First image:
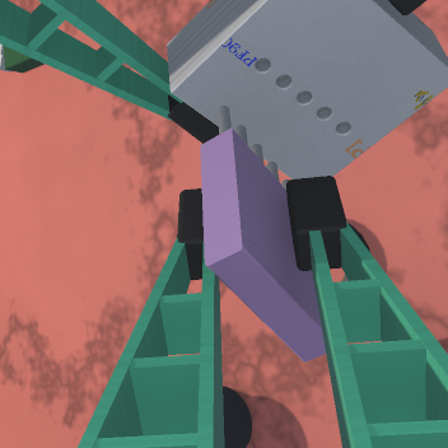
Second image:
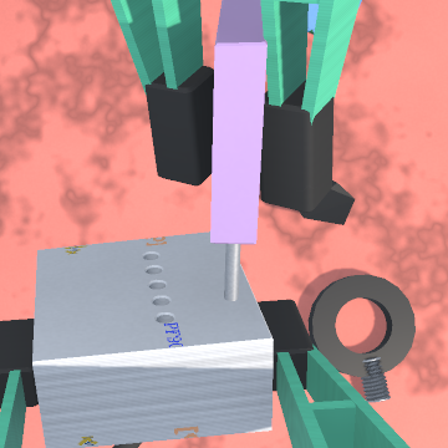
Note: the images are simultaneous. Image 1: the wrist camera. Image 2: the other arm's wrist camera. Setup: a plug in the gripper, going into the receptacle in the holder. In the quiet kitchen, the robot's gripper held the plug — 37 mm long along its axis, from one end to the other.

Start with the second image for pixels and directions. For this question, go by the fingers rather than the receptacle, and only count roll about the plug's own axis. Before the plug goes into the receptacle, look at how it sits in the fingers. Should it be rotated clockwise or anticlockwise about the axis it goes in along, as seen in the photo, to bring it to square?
It should be rotated clockwise.
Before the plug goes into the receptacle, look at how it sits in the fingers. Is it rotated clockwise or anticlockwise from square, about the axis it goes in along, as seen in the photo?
It's rotated anticlockwise from square.
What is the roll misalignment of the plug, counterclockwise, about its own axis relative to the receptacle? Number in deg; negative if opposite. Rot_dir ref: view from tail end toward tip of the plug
-11.9
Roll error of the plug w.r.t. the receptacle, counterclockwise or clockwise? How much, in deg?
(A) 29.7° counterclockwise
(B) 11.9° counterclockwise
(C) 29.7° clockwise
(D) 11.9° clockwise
D
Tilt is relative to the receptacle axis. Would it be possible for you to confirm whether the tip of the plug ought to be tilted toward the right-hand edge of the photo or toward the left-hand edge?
It ought to be tilted toward the right-hand edge.
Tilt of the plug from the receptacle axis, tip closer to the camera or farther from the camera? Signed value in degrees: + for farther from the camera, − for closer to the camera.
1.2
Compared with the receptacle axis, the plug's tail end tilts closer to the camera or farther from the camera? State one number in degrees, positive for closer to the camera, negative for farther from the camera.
1.2
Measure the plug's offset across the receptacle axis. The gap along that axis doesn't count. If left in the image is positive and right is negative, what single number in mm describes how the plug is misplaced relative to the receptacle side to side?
-11.7 mm
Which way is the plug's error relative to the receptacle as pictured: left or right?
Right
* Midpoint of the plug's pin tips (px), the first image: [256, 148]
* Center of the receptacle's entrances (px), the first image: [304, 98]
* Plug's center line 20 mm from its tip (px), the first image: [265, 226]
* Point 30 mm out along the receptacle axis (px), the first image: [339, 216]
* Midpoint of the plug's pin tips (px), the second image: [232, 263]
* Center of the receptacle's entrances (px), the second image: [157, 284]
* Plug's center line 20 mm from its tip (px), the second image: [237, 140]
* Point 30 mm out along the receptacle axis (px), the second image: [145, 96]
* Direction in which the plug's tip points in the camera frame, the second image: [0.08, 0.85, 0.51]
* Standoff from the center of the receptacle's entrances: 2.4 mm
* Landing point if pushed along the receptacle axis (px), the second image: [233, 277]
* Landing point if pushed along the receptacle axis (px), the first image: [254, 139]
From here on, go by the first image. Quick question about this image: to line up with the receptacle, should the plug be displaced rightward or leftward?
It should be displaced rightward.
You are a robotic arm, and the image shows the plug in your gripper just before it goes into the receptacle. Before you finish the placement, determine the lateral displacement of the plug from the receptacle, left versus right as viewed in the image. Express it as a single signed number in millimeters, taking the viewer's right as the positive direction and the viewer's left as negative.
-10.0 mm
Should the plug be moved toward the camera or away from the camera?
toward the camera
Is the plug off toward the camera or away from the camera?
away from the camera
